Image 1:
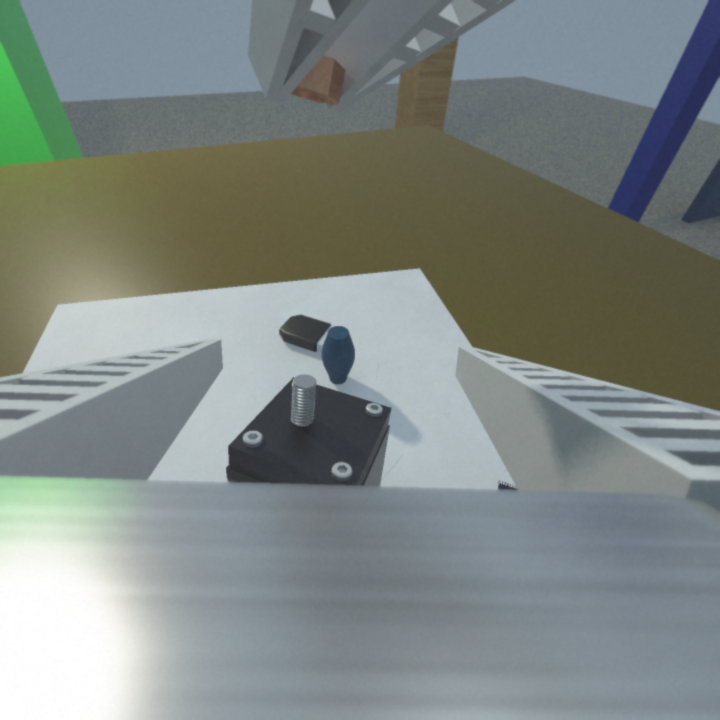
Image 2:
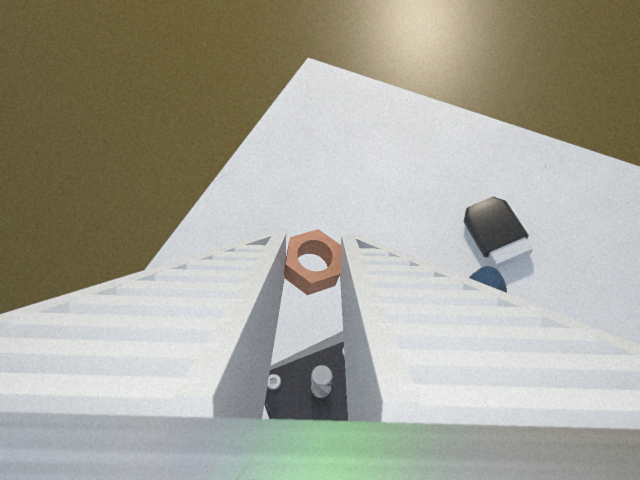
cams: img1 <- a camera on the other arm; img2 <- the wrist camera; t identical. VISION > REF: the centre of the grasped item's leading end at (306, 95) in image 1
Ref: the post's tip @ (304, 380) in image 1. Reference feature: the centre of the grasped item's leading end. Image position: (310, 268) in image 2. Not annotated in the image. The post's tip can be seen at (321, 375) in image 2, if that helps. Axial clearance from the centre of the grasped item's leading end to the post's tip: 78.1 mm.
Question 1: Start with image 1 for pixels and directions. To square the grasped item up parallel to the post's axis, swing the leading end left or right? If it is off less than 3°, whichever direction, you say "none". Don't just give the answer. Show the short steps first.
Leading end at (306, 95)
10 mm back along its center line: (315, 41)
If it were straight, that would be at (309, 38)
The difference has a component of 6.0 px right
At about 4.8 px/mm, that's 6.0 / 4.8 = 1.2 mm
Its back end leans asin(1.2 / 10) = 7° that way, so its leading end points left
So: right

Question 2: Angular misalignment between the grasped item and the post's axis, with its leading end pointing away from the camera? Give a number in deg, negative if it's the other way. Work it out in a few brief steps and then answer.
If it were straight, the grasped item would be seen about 93° from end-on
It's seen about 97° from end-on
Its back end leans 97 - 93 = 4° away from the camera, so its leading end points towards the camera
So: -4

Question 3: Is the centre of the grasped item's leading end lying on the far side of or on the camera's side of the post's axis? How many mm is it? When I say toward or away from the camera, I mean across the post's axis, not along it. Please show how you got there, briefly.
Image 1: leading end at (306, 95), post at (304, 380)
Image 2: leading end at (310, 268), post at (321, 375)
Let g be the gap along the axis, d the offset away from image 1's camera, and s the offset to the right in image 1
s ≈ -4.0 mm
In image 1 it looks 63.2 mm out along the axis: 0.83 g + 0.56 d + 0.01 s = 63.2
In image 2 it looks -4.5 mm across the axis (right is positive): 0.63 d + 0.78 s = -4.5
Solving: g = 77.7 mm, d = -2.2 mm
So: 2.2 mm to the camera's side
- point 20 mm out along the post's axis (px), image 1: (308, 325)
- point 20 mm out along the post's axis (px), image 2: (323, 356)
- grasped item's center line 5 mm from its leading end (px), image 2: (313, 259)
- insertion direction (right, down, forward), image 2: [-0.03, 0.53, 0.85]
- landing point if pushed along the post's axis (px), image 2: (310, 372)
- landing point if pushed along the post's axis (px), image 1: (292, 383)
